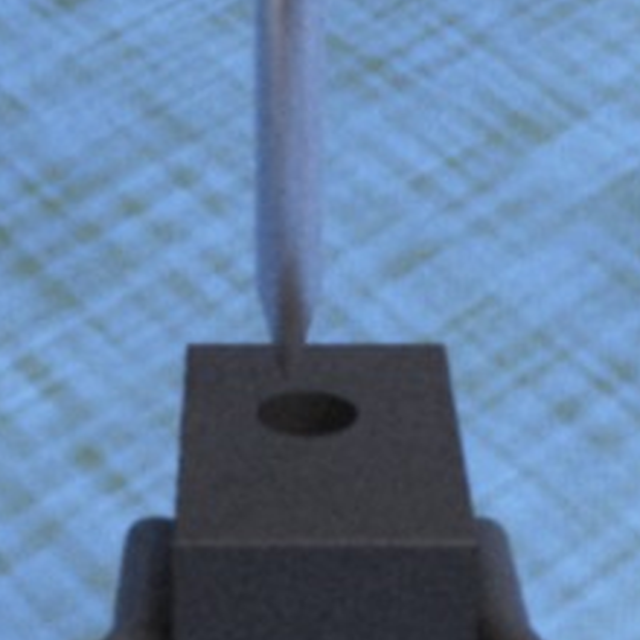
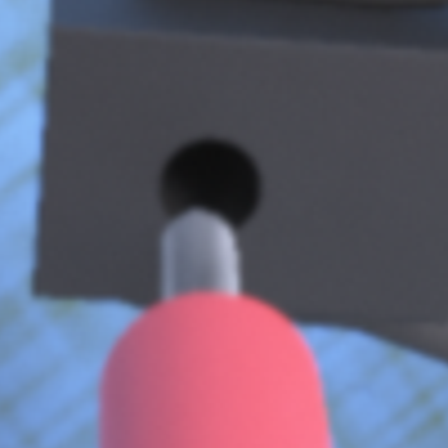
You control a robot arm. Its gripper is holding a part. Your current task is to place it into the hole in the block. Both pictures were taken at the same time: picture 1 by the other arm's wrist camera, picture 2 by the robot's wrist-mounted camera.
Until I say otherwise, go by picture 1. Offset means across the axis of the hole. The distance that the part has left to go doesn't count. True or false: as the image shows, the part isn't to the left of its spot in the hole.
False
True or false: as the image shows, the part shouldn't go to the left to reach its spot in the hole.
True
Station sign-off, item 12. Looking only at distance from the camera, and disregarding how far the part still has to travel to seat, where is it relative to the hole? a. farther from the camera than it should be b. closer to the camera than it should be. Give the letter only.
a
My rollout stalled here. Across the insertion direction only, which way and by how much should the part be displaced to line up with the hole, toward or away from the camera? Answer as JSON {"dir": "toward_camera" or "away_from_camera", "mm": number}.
{"dir": "toward_camera", "mm": 1.0}
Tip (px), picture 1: (288, 378)
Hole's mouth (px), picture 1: (307, 413)
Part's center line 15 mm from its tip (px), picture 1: (289, 175)
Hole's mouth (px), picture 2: (210, 187)
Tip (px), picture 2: (195, 215)
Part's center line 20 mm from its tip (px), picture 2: (202, 312)
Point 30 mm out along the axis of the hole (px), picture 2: (224, 335)
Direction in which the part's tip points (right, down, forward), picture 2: [-0.04, -0.33, 0.94]
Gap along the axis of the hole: 2.3 mm
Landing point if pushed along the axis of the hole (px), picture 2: (194, 205)
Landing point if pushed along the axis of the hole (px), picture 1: (288, 407)
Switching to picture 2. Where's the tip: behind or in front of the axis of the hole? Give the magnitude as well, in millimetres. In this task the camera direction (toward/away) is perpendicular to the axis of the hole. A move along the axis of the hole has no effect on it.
Behind, 1.1 mm
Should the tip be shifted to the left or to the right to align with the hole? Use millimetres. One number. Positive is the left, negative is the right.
-1.2
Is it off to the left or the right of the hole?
left
